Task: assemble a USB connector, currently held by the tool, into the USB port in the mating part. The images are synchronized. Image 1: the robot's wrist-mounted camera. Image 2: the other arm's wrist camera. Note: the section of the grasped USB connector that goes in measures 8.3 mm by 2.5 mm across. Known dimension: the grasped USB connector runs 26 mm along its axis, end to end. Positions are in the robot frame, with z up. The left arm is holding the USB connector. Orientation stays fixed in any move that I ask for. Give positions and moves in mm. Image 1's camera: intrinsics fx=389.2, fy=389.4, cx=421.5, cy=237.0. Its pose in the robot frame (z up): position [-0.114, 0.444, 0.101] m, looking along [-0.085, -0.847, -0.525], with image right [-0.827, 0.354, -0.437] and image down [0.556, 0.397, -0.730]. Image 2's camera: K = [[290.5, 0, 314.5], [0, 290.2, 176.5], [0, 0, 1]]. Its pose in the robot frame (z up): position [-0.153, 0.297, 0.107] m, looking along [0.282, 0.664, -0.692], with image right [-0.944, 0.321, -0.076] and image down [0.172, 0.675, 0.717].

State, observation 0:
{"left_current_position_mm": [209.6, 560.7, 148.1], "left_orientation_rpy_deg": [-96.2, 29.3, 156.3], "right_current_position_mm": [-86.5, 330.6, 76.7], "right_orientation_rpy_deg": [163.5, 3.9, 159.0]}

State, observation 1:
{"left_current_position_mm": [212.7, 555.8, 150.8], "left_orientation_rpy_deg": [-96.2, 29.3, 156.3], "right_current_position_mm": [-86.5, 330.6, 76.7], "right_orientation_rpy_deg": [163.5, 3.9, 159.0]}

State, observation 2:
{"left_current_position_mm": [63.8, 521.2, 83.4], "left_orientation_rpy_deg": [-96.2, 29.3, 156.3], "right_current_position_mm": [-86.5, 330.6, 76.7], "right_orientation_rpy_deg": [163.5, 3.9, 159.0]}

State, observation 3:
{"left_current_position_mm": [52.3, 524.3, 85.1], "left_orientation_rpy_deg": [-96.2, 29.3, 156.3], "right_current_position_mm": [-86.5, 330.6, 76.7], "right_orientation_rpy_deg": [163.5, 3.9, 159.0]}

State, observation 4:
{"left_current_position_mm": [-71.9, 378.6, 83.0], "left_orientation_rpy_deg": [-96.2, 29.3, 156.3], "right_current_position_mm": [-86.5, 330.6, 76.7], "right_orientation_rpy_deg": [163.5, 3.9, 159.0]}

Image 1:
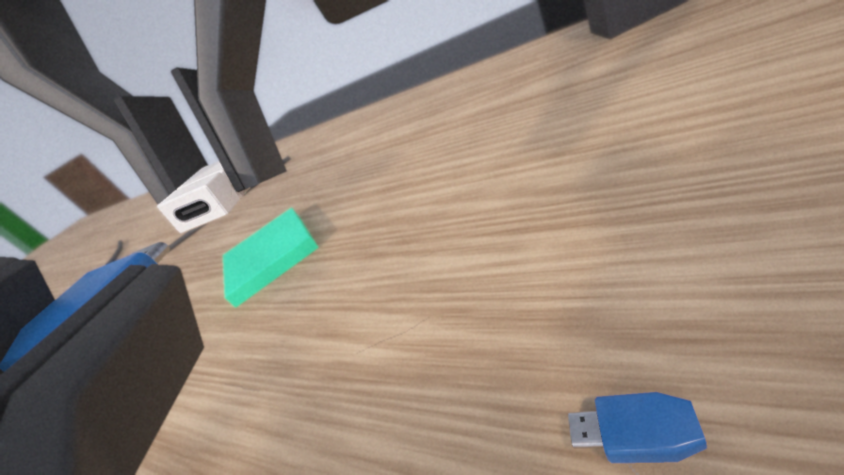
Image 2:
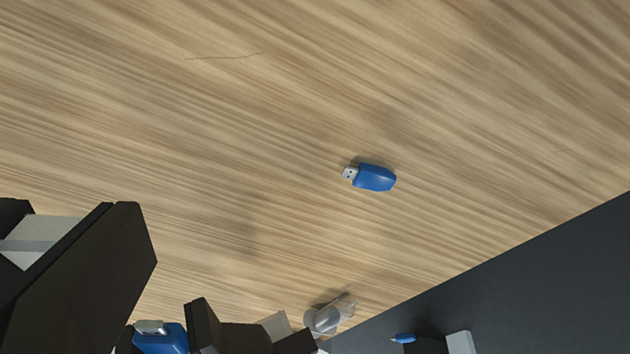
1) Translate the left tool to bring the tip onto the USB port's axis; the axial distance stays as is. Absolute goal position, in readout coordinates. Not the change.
[-68.6, 377.4, 82.1]
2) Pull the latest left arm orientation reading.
[-96.2, 29.3, 156.3]
